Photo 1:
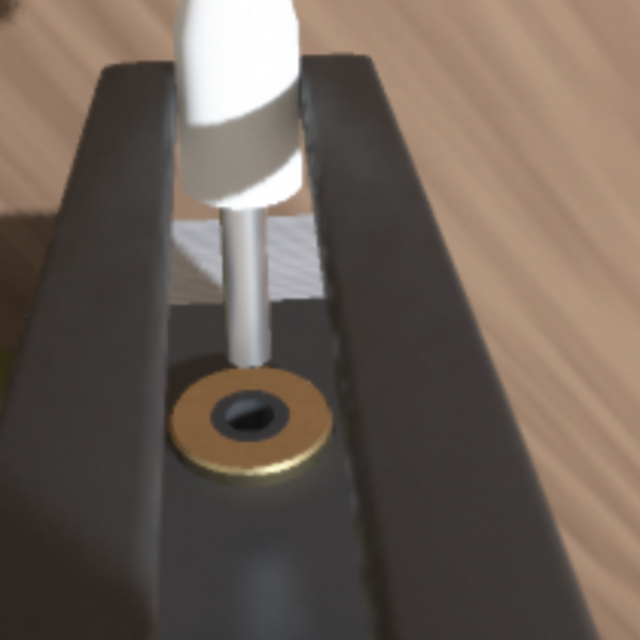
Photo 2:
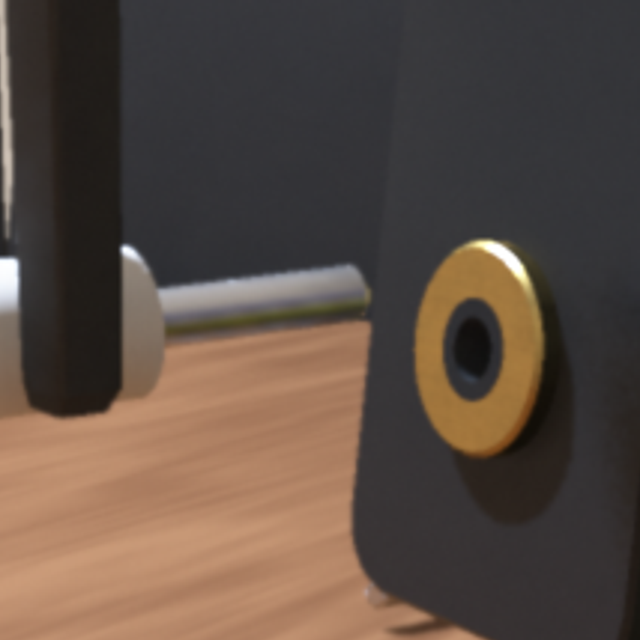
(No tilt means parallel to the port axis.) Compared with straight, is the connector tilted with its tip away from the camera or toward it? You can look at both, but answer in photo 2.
It's tilted with its tip toward the camera.

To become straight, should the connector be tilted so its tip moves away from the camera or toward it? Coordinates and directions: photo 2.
It should be tilted so its tip moves away from the camera.

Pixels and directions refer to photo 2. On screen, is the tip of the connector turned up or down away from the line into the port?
up

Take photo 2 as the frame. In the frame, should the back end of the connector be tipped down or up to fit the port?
up

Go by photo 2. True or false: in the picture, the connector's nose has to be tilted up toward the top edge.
False

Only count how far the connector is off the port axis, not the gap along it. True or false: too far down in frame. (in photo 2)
False

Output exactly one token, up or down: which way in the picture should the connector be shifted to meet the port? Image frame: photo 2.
down
